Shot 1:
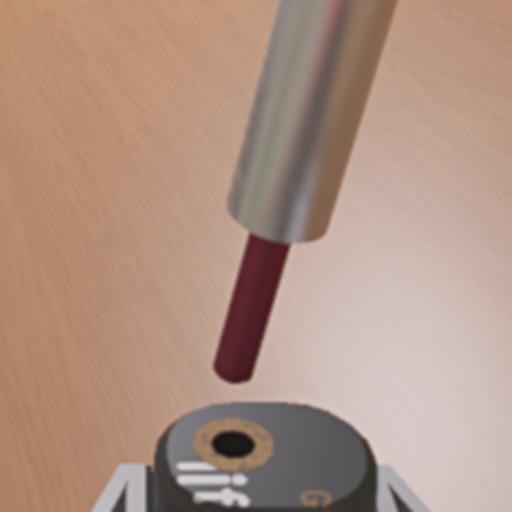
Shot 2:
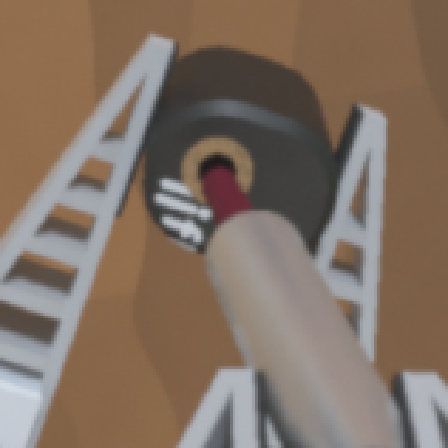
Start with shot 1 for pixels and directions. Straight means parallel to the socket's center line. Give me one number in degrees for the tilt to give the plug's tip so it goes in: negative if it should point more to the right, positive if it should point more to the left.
-11°
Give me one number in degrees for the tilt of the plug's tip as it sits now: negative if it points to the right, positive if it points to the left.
+11°
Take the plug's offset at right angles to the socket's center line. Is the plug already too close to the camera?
No
